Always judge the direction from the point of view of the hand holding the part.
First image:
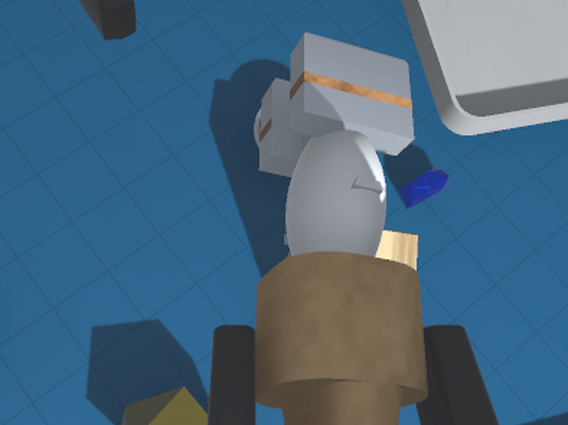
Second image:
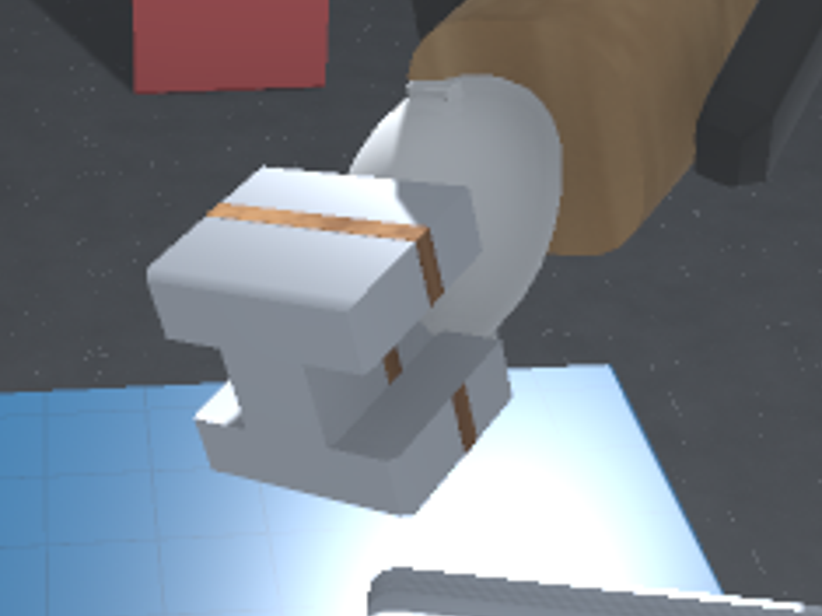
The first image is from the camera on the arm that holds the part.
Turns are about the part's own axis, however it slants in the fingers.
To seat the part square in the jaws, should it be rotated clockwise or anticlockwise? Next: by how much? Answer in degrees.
20° anticlockwise
